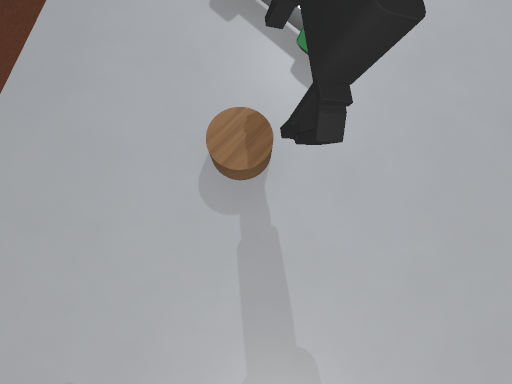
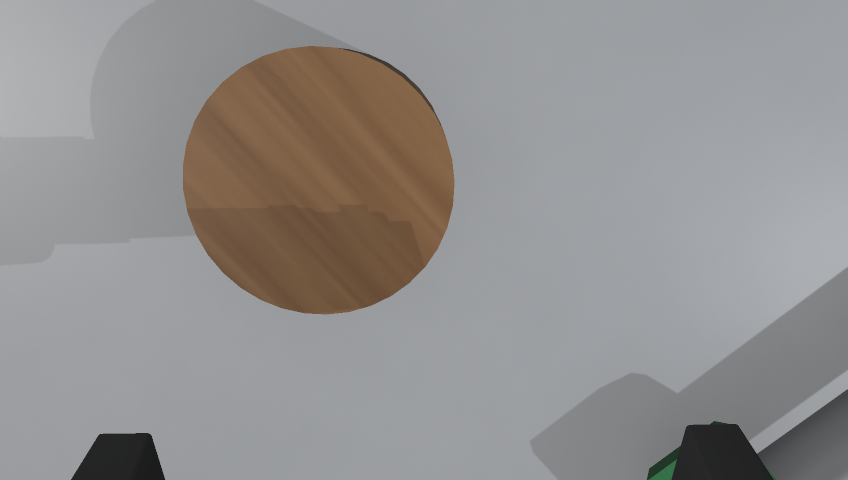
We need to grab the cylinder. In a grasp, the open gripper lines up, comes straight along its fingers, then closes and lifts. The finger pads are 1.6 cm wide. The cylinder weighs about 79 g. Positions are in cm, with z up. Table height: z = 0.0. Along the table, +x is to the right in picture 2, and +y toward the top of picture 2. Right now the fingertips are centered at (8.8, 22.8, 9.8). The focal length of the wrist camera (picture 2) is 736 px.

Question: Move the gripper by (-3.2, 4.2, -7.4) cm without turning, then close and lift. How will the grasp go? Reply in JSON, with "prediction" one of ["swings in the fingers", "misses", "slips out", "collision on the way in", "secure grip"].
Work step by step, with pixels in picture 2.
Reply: Open fingertips: (120, 172) and (475, 168)
Their height above the table: 2.4 cm
Way in: clear.
The fingers overlap it by 1.7 cm from their tips.
Width at the pads: 6.6 cm
Once gripped, the pads press on it head-on.
Weight: about 79 g
Center of mass: (327, 174)
The pads can hold that.
Answer: {"prediction": "secure grip"}
